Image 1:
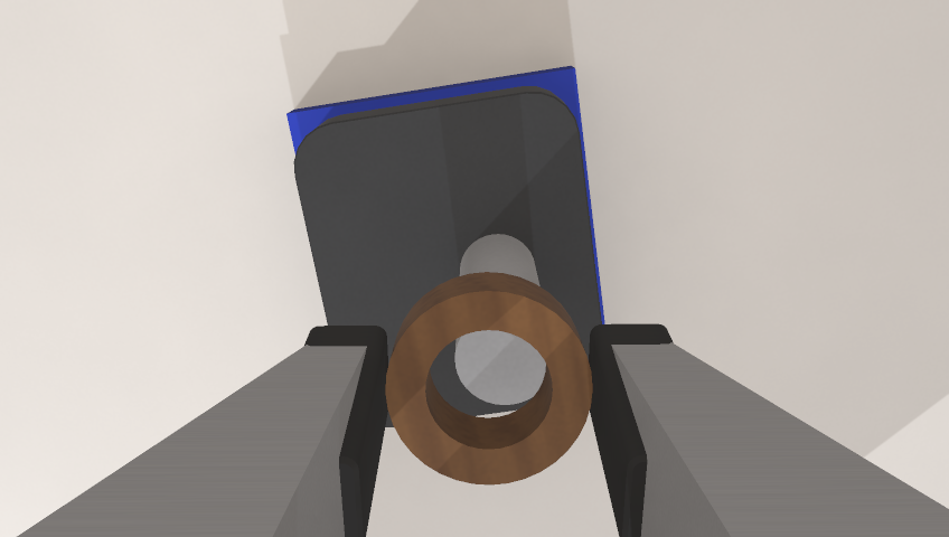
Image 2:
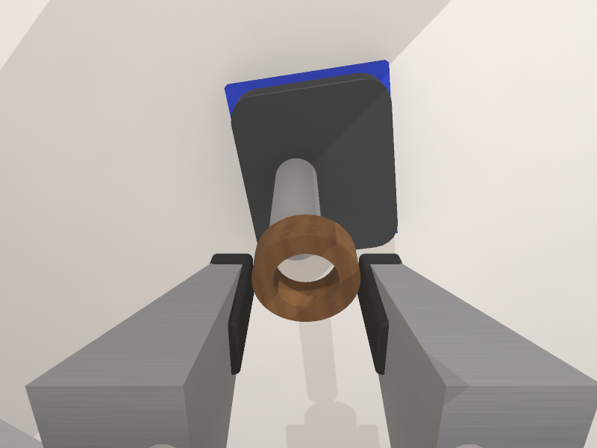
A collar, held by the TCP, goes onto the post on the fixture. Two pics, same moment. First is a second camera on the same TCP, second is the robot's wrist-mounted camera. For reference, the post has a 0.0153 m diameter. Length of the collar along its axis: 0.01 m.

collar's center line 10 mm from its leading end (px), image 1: [489, 390]
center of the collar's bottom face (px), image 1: [487, 363]
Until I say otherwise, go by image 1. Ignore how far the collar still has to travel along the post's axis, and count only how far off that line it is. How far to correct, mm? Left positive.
-3 mm
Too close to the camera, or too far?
Too close.
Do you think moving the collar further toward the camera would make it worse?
Yes
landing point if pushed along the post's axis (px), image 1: [487, 345]
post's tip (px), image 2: [295, 237]
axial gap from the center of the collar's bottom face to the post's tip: 7 mm
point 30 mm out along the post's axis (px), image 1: [514, 461]
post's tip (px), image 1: [505, 359]
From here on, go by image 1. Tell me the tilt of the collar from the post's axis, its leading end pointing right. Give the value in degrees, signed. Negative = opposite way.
0
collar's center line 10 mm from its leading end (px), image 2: [306, 280]
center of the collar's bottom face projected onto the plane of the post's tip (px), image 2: [305, 244]
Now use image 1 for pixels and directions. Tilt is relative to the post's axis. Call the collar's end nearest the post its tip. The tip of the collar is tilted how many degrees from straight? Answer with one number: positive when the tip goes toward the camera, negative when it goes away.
-3°
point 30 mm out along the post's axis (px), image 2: [294, 303]
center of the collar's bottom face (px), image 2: [305, 257]
